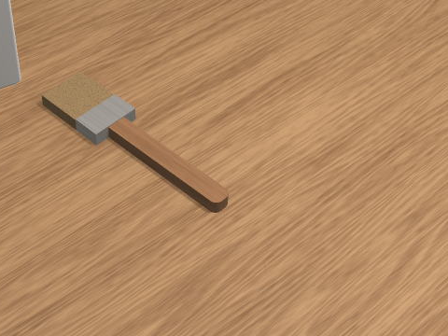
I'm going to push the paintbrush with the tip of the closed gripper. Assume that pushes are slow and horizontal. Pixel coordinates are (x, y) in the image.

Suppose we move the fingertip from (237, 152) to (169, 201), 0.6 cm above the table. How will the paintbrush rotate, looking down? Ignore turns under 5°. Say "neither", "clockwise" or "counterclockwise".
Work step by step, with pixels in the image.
In the image, it goes mostly left.
The center of mass is at (120, 129).
The push's line passes below the center of mass.
Pushing left, below the center of mass, turns it clockwise.
Answer: clockwise
